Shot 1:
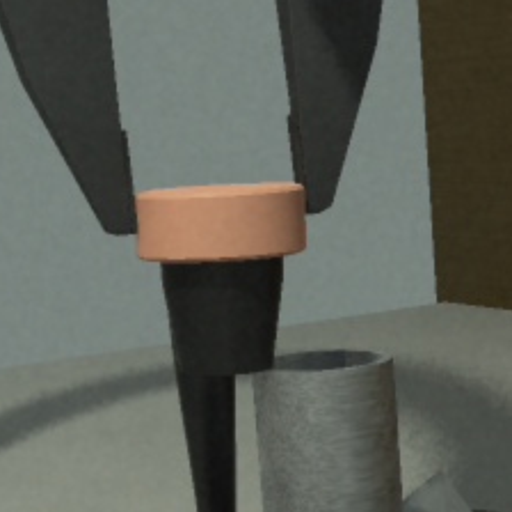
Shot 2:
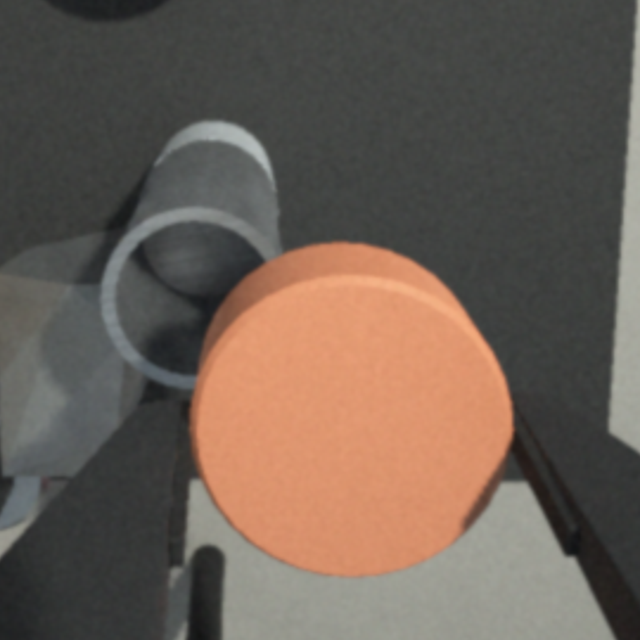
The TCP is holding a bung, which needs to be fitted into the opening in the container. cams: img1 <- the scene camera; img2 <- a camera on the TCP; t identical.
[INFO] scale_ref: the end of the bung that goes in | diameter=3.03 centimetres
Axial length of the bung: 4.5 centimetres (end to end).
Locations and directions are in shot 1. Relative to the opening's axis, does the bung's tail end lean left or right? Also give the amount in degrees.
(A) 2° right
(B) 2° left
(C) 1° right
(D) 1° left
A
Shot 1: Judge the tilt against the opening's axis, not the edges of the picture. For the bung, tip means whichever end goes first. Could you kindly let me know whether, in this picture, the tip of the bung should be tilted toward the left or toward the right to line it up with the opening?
The tip should be tilted toward the right.
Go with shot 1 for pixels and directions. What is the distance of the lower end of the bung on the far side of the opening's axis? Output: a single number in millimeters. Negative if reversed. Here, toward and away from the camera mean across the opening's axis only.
-5.1
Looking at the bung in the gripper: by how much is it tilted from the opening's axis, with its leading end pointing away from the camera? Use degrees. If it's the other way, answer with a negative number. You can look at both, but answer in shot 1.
-1
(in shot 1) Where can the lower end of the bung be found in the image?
[226, 368]
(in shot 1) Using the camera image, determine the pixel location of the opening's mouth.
[321, 360]
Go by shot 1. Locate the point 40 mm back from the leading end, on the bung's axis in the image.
[219, 209]
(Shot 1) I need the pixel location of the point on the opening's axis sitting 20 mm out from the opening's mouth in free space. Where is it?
[315, 282]
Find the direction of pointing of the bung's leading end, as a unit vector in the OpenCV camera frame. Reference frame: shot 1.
[0.06, 0.99, 0.14]
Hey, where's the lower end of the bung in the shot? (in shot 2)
[325, 307]
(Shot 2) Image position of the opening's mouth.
[195, 299]
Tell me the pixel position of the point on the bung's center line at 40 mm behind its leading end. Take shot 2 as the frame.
[346, 413]
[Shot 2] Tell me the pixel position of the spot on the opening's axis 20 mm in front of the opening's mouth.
[188, 342]
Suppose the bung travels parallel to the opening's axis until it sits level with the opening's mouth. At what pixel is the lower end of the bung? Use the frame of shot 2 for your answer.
[324, 306]
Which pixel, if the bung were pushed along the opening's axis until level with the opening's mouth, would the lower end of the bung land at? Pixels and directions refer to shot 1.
[226, 371]
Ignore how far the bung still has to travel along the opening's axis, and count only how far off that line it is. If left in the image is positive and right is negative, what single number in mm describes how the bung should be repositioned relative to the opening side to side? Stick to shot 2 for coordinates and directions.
+24.3 mm
